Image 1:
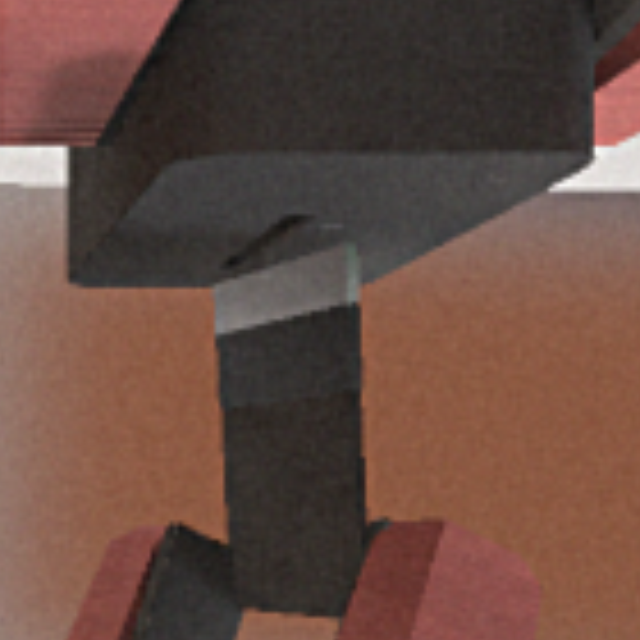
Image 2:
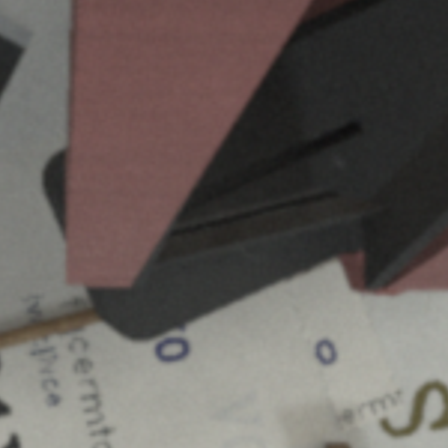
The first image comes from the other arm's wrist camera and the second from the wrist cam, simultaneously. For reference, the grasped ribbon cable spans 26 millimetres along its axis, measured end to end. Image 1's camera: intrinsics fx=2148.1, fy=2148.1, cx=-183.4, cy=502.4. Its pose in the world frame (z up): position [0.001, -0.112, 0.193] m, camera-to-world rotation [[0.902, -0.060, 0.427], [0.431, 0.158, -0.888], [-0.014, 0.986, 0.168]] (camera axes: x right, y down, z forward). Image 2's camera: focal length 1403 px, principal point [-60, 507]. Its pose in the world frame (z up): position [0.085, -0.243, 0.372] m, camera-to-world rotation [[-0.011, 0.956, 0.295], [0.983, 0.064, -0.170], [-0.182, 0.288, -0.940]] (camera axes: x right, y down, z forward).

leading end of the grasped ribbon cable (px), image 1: [279, 266]
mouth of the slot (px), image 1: [260, 246]
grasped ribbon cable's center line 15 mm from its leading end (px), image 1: [288, 468]
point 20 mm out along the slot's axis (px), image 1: [262, 528]
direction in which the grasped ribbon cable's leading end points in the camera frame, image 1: [-0.04, -1.00, 0.00]
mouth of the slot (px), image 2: [257, 171]
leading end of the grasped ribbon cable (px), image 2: [212, 219]
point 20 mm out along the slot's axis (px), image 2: [302, 169]
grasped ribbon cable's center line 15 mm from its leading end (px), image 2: [238, 230]
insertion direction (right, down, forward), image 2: [-0.01, -0.22, 0.98]
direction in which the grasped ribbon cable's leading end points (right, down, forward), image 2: [0.00, -0.27, 0.96]
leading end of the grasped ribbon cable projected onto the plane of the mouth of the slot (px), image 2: [211, 219]
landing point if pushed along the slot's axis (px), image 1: [279, 260]
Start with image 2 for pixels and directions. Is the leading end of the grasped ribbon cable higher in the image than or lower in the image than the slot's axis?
lower
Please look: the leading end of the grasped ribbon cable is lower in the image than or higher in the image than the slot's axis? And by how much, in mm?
5.4 mm lower
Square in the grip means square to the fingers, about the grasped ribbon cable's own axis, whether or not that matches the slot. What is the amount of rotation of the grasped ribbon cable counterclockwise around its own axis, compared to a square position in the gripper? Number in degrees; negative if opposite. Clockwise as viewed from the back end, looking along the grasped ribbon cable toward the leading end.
15.0
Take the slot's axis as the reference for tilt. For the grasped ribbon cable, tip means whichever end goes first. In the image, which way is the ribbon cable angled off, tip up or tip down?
Tip up
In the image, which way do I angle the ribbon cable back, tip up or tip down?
Tip down
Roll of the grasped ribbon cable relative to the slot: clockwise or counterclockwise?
clockwise
